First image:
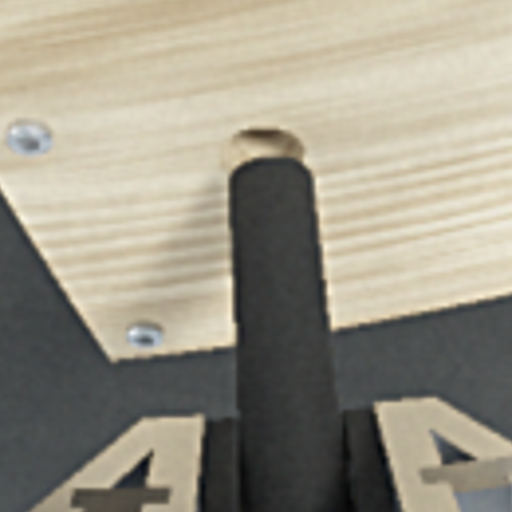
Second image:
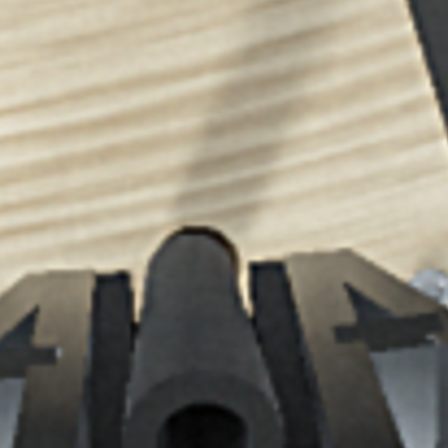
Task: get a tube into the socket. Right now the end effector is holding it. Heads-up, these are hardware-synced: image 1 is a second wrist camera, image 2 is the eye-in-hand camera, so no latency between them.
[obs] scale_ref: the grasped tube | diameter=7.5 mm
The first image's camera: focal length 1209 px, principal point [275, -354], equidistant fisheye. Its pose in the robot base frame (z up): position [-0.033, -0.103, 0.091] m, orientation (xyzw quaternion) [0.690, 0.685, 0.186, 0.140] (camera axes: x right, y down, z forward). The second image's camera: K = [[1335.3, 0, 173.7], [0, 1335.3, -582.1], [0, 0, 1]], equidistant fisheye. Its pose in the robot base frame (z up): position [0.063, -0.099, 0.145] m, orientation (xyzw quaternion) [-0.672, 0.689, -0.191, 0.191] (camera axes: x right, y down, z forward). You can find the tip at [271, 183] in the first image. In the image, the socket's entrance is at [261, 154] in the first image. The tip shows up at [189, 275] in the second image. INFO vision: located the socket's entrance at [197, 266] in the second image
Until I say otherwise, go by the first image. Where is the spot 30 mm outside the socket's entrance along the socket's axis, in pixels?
[284, 454]

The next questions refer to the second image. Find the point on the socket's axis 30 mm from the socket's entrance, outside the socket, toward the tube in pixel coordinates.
[201, 304]

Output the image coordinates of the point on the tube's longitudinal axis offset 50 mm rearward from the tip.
[202, 421]

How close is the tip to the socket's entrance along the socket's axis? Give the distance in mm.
3.7 mm

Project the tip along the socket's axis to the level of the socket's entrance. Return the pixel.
[189, 271]

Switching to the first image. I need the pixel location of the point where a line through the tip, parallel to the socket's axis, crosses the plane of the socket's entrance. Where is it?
[268, 151]

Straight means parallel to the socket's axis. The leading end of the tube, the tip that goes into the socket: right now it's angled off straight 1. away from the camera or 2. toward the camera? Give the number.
1

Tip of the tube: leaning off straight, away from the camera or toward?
Away

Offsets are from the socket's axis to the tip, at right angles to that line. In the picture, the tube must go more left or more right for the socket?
More left
